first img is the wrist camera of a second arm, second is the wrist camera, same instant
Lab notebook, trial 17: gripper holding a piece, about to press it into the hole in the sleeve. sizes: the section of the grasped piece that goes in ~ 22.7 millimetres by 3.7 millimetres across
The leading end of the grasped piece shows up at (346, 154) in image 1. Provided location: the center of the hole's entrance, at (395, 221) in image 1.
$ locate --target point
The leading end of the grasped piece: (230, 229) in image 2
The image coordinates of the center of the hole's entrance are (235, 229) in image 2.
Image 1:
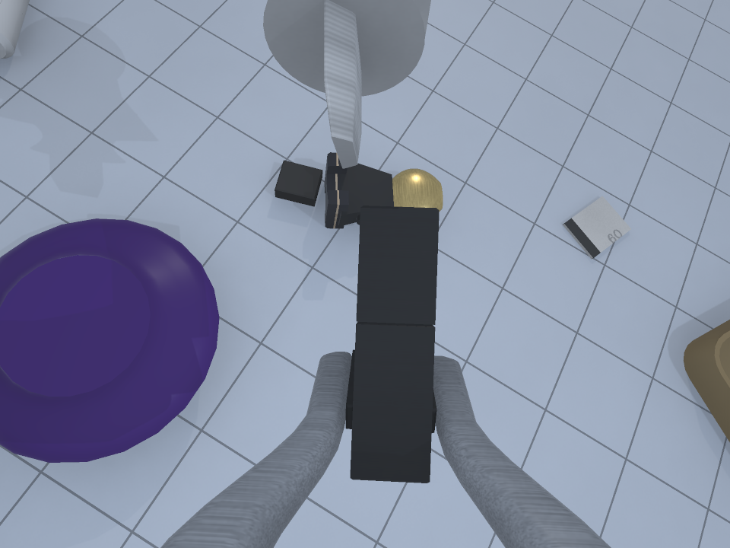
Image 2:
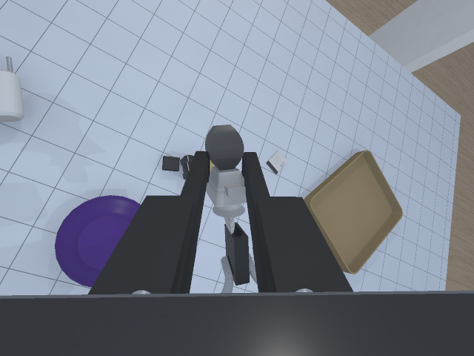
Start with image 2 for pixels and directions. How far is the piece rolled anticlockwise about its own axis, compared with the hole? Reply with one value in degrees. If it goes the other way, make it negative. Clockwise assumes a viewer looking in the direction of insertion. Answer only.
-1

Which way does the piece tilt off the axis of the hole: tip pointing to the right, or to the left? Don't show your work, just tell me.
Right

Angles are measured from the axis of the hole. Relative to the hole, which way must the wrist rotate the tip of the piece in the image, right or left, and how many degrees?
Left, 2 degrees

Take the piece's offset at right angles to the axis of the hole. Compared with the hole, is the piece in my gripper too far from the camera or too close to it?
It's too close to the camera.

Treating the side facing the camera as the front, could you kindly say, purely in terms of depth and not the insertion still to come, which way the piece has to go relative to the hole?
Toward the back

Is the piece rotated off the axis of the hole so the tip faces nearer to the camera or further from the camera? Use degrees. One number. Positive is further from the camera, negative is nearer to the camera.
1
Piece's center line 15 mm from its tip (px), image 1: (346, 54)
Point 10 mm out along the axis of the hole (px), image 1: (397, 165)
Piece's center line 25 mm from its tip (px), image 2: (227, 197)
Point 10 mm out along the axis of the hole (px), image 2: (235, 218)
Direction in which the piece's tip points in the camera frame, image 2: [0.07, 0.98, 0.21]
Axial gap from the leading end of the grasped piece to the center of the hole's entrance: 7.4 mm
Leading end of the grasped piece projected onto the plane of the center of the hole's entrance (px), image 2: (230, 238)
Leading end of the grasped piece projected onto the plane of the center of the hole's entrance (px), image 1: (344, 204)

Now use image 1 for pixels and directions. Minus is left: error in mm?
-8.4 mm

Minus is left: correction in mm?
8.4 mm
